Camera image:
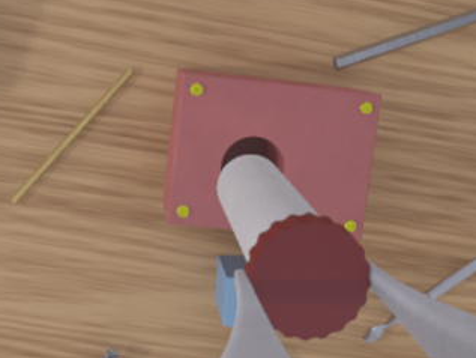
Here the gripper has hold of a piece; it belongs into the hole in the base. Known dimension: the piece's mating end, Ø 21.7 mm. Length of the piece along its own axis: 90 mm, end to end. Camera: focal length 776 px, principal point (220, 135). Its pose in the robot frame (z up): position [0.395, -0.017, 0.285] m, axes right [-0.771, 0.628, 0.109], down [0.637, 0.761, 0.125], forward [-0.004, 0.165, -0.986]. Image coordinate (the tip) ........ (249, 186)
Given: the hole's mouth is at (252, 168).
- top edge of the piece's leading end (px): (249, 157)
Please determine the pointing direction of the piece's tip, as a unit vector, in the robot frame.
[-0.02, -0.04, -1.00]
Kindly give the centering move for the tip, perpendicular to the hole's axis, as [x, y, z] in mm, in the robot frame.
[-5.0, 3.7, 0.0]
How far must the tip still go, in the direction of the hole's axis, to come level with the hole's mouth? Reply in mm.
Hard to tell when looking along the axis: roughly 13 to 43 mm. A side view would settle it.
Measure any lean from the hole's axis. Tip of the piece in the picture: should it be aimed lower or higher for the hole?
lower
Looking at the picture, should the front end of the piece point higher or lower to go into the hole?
lower
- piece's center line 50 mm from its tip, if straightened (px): (276, 221)
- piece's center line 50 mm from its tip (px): (277, 229)
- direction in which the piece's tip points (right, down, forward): [-0.11, -0.17, 0.98]
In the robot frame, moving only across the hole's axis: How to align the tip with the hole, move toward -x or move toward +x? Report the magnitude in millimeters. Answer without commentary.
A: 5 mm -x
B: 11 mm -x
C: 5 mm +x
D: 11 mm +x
A
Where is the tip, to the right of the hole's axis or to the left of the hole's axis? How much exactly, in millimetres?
left, 6 mm
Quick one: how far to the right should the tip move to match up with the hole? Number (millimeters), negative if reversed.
6
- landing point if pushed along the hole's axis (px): (236, 169)
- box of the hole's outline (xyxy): [220, 136, 284, 200]
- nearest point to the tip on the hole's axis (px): (267, 185)
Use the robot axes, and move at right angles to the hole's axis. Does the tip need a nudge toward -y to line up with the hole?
no
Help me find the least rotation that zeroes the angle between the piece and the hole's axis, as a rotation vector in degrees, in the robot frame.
[2, -1, 0]
